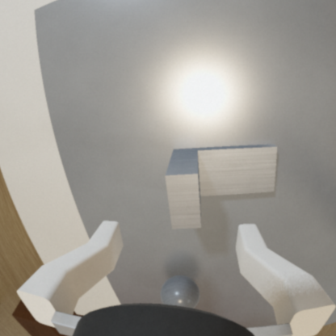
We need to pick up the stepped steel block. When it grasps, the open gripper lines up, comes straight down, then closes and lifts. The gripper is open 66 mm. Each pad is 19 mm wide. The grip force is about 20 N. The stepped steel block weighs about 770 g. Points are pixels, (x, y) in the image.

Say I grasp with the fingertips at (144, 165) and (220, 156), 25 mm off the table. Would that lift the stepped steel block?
Yes
